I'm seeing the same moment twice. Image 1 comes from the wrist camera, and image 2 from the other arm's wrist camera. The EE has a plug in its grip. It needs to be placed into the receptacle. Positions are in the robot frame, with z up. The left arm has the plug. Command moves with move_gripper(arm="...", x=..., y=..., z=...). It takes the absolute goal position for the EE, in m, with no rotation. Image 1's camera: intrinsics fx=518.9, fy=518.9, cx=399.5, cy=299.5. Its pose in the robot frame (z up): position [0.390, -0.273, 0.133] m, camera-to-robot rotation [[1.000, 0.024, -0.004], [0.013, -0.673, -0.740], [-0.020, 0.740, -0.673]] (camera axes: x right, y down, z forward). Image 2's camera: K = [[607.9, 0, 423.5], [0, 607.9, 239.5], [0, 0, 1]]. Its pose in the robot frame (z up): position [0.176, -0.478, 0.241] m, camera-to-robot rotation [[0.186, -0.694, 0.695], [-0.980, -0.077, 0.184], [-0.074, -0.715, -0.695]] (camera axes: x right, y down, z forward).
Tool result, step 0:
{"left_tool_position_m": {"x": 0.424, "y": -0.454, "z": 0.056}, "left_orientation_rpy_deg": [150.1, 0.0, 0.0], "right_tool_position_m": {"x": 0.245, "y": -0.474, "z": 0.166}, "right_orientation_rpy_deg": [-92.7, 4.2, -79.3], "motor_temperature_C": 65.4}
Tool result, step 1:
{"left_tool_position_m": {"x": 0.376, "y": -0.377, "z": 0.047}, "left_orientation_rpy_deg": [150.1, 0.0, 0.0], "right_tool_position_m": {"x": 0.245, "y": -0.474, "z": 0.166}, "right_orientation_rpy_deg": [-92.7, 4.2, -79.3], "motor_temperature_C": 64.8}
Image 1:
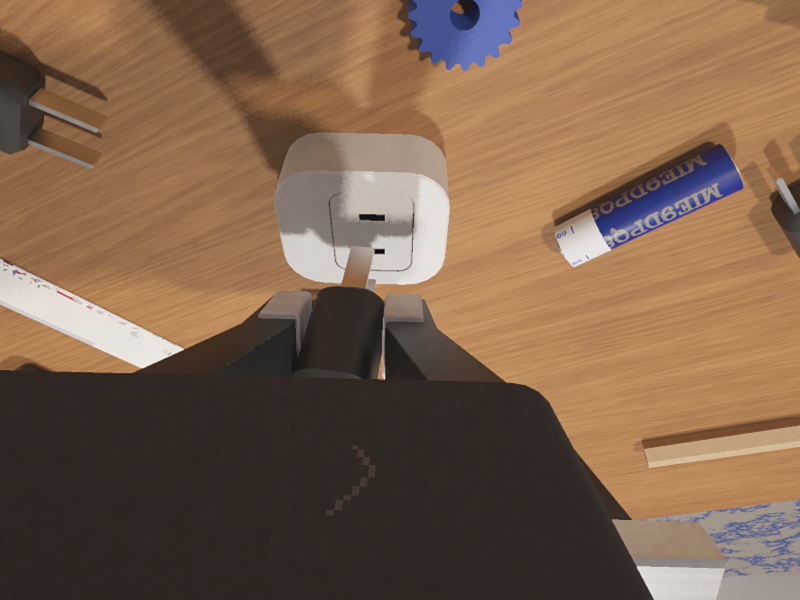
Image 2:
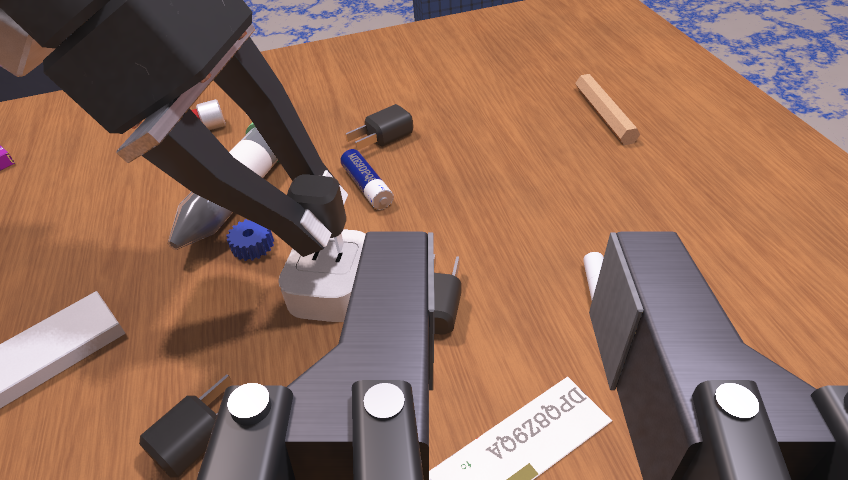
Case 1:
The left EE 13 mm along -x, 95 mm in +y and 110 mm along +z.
move_gripper(arm="left", x=0.363, y=-0.282, z=0.157)
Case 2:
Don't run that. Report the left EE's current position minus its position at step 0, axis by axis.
{"x": -0.048, "y": 0.077, "z": -0.009}
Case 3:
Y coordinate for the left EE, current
-0.377 m
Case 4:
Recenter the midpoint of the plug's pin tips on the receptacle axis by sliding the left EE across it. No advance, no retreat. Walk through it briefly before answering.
Now at {"x": 0.376, "y": -0.377, "z": 0.047}
Move by {"x": 0.002, "y": 0.003, "z": 0.000}
x: 0.376 + 0.002 = 0.378
y: -0.377 + 0.003 = -0.374
z: 0.047 + 0.000 = 0.047
So: move_gripper(arm="left", x=0.378, y=-0.374, z=0.047)
